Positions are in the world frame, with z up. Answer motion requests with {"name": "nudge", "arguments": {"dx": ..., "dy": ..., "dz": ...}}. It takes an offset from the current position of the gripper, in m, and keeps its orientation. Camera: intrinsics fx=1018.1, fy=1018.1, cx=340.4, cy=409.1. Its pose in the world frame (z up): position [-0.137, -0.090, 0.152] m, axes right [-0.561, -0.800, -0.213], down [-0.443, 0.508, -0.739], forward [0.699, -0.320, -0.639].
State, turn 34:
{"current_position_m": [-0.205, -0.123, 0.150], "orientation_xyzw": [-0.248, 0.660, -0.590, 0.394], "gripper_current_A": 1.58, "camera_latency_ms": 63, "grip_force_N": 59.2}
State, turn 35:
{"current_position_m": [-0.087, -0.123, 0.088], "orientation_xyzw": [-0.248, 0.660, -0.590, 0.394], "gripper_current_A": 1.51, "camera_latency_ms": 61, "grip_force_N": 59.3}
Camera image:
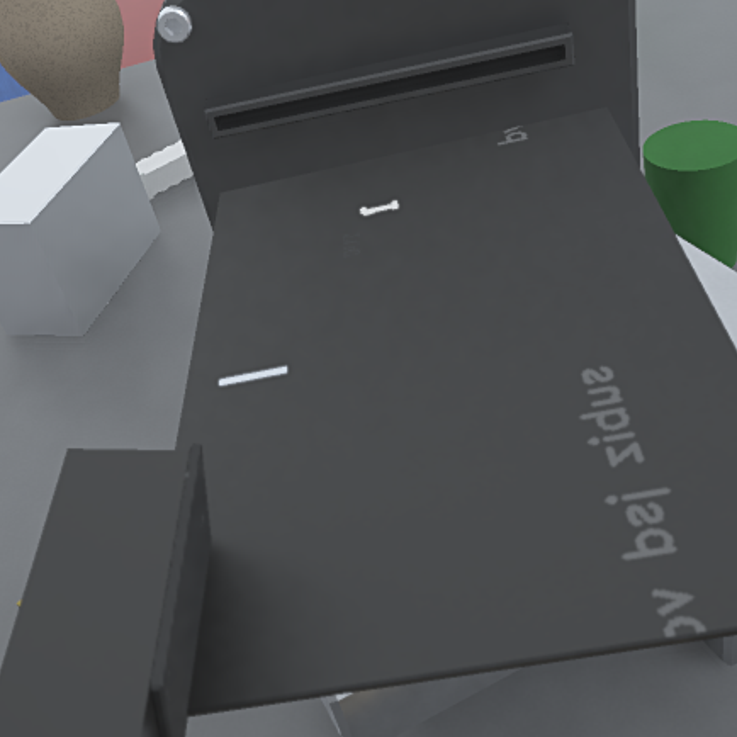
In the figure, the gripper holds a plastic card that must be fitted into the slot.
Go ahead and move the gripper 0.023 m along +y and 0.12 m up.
{"name": "nudge", "arguments": {"dx": 0.000, "dy": 0.023, "dz": 0.120}}
